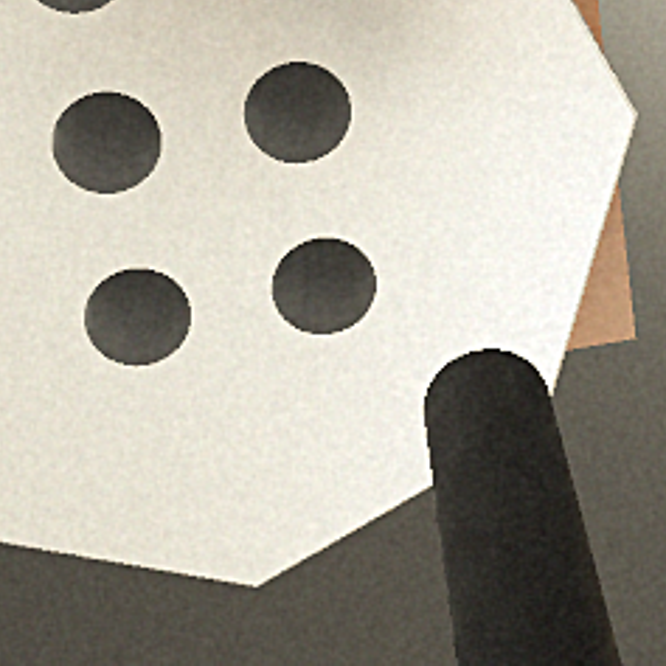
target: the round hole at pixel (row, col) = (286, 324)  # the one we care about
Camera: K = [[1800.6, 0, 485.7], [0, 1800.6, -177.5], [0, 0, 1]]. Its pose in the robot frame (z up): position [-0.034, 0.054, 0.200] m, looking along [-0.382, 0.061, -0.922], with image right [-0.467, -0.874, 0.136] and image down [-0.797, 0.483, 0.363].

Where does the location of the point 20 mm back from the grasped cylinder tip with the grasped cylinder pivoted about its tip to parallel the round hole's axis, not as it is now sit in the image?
x=533, y=610
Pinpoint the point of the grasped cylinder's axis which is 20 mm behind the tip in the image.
x=528, y=615
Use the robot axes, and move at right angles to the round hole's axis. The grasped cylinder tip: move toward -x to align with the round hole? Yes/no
yes
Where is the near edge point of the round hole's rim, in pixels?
x=317, y=238
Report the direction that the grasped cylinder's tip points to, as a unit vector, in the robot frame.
[-0.15, 0.05, -0.99]
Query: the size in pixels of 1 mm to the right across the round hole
12.6
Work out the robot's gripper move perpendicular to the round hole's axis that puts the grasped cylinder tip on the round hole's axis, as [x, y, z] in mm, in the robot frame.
[-2.1, 11.7, 1.1]
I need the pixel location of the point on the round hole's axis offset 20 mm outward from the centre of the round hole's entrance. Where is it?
x=333, y=417
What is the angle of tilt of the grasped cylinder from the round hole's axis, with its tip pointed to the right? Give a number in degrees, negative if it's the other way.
+1
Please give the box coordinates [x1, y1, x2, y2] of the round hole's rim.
[271, 237, 376, 334]
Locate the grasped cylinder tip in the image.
x=486, y=406
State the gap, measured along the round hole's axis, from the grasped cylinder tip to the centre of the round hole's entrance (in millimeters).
33.0 mm
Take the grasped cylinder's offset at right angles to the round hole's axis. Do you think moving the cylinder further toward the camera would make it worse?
Yes
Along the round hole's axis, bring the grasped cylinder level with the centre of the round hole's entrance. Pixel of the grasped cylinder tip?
x=437, y=191
